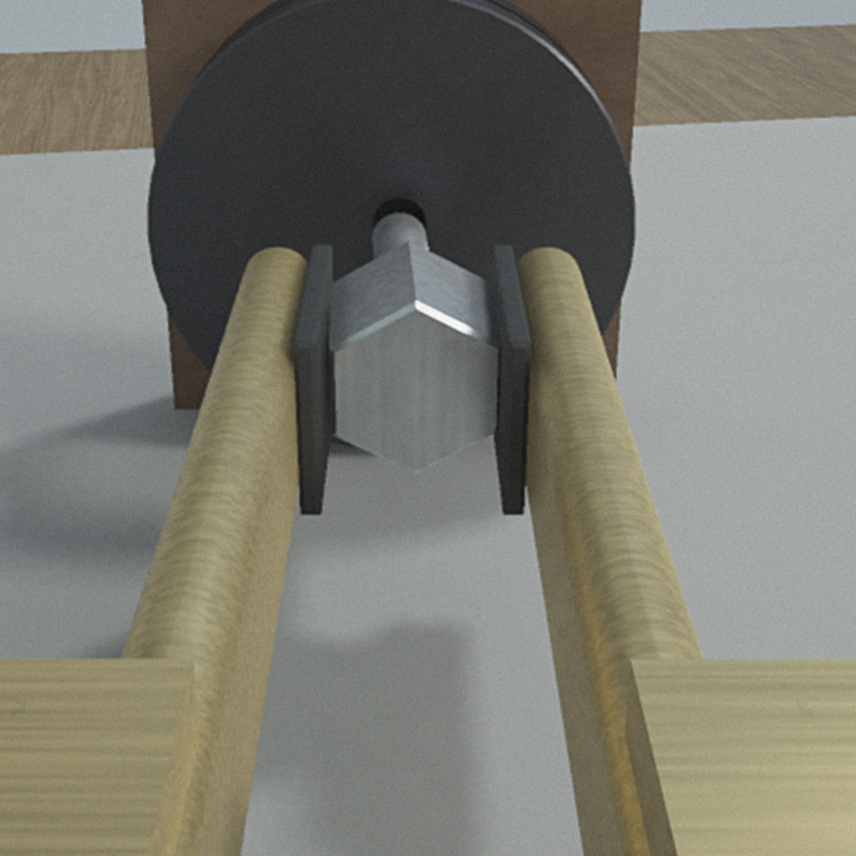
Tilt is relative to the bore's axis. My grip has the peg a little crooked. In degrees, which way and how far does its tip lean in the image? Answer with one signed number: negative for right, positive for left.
3°

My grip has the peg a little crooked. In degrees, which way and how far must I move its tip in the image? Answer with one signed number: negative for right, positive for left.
-3°

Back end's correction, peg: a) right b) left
b

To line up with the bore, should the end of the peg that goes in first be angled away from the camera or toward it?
away
